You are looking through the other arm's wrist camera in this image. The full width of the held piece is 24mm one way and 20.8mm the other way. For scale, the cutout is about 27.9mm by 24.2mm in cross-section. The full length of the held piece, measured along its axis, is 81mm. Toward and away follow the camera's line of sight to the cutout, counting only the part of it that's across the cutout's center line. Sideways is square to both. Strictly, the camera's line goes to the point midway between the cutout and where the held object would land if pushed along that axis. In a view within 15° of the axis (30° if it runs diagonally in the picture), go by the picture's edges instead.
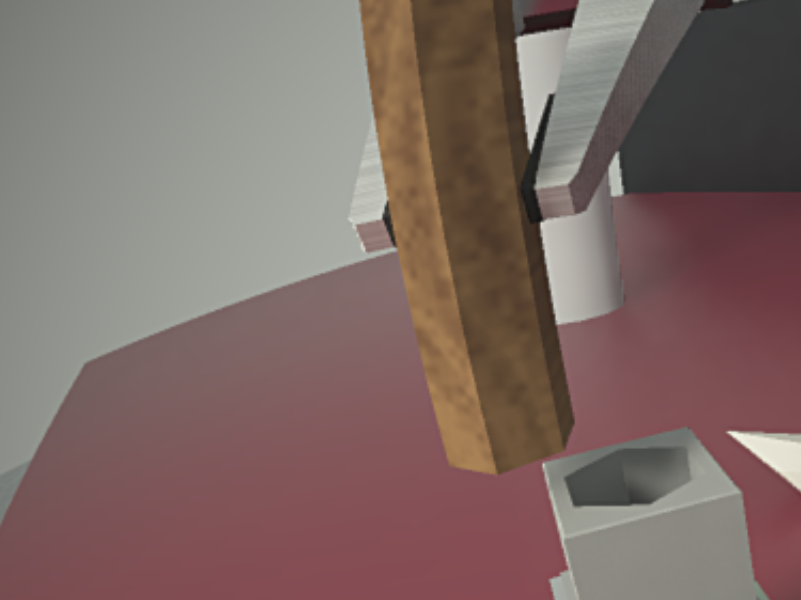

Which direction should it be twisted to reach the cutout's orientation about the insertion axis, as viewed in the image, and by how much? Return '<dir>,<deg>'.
counterclockwise,17

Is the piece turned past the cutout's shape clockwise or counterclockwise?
clockwise

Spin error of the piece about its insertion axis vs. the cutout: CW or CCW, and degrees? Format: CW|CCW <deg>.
CW 17

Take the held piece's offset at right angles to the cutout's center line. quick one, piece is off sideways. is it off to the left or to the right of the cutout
to the left

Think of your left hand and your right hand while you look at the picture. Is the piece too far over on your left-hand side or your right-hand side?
It's too far over on the left-hand side.

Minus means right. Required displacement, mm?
-19.8 mm

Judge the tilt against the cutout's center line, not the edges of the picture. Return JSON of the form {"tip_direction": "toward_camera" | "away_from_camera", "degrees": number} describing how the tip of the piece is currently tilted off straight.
{"tip_direction": "away_from_camera", "degrees": 3}

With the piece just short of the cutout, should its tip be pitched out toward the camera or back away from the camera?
Out toward the camera

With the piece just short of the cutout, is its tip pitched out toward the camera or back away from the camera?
Back away from the camera
